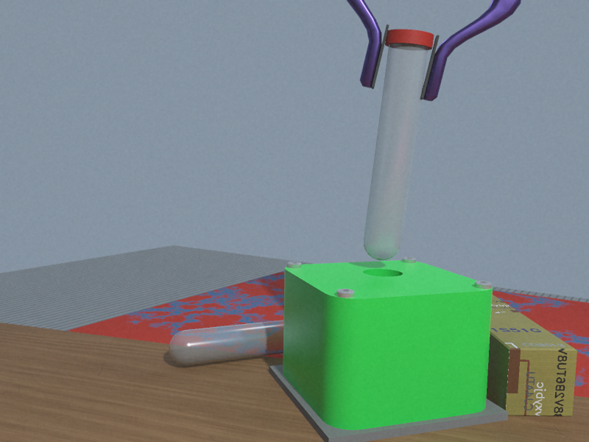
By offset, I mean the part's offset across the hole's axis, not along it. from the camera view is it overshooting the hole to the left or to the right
to the left

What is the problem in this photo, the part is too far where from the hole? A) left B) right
A

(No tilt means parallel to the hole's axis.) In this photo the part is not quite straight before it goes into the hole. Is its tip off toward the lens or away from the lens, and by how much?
Away from the lens, 3°

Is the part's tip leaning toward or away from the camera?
It's leaning away from the camera.

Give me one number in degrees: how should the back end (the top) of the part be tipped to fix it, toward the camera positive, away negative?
-3°

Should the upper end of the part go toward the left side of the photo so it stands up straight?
Yes

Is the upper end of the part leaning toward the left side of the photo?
No

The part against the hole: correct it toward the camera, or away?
toward the camera
